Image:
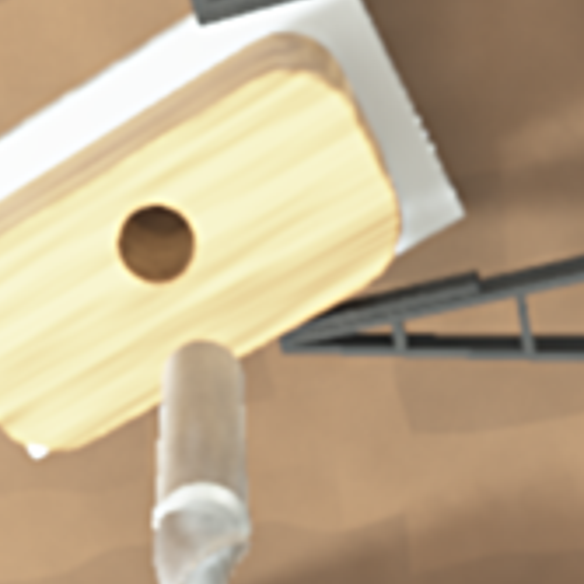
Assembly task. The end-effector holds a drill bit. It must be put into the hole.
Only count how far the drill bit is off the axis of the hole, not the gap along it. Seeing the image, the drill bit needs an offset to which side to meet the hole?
The left

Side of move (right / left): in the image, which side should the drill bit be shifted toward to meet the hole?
Left

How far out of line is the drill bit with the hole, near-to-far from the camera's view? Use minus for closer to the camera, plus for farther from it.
+5.1 mm
